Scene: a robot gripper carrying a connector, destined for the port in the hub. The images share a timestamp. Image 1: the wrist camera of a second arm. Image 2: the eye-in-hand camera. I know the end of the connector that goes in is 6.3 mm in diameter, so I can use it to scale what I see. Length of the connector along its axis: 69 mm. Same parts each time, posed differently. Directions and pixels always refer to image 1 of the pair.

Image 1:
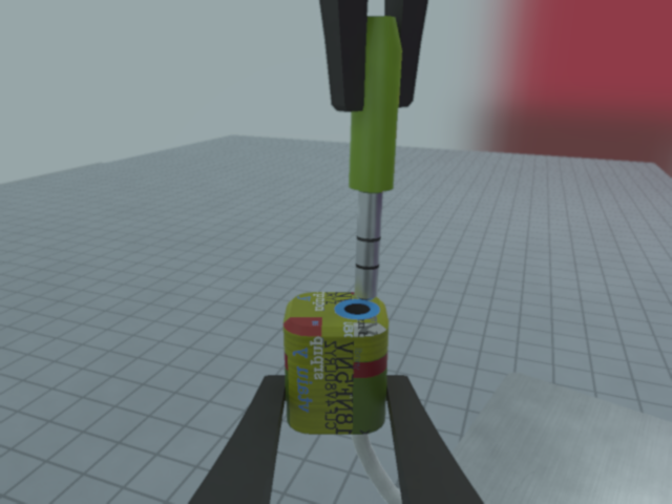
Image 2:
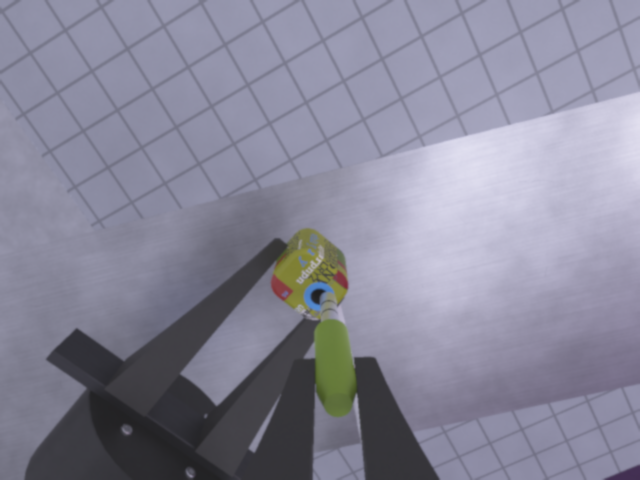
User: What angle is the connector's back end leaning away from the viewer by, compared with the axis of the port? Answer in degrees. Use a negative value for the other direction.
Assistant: +1

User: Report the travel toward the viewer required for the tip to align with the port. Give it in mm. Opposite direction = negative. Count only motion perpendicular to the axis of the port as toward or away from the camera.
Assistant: +3

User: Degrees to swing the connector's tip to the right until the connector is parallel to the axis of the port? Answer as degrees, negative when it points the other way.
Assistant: +1

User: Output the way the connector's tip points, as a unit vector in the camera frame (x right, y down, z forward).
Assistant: [-0.03, 0.95, 0.32]

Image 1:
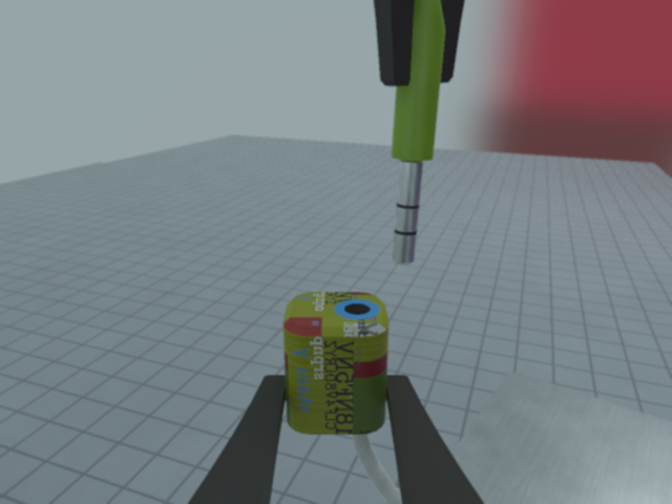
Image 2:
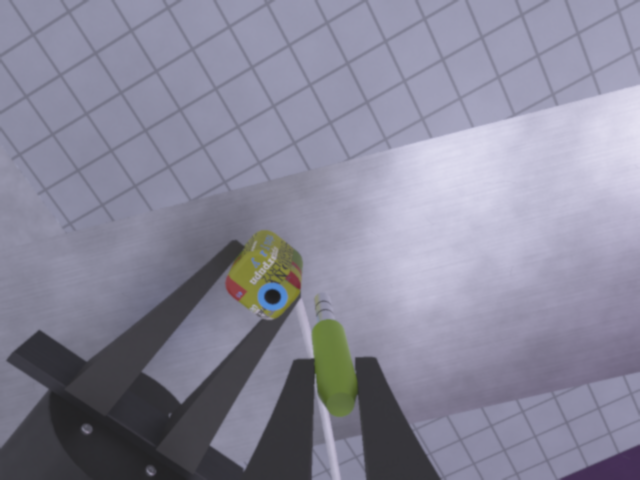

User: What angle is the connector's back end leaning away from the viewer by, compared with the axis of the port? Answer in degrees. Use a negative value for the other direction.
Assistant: +3

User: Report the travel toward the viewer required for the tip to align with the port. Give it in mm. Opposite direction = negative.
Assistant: +16

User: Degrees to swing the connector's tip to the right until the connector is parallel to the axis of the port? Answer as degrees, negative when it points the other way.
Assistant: +2

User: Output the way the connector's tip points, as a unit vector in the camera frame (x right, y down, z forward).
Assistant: [-0.04, 0.95, 0.30]

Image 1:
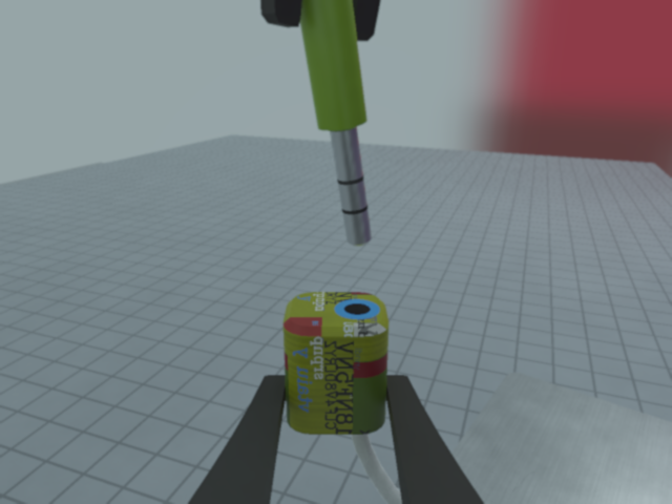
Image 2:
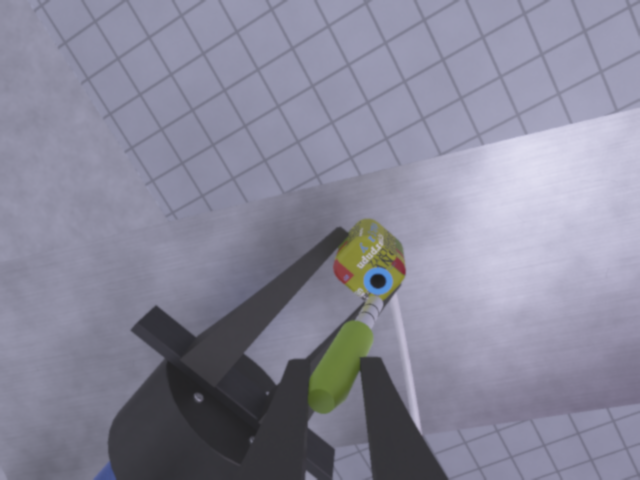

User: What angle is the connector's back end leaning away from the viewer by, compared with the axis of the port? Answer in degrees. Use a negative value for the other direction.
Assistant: -7

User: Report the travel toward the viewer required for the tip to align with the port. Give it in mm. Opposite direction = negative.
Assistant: -2

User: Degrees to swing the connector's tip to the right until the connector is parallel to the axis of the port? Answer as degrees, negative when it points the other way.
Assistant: -8

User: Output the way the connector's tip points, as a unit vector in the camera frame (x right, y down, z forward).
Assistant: [0.15, 0.89, 0.44]
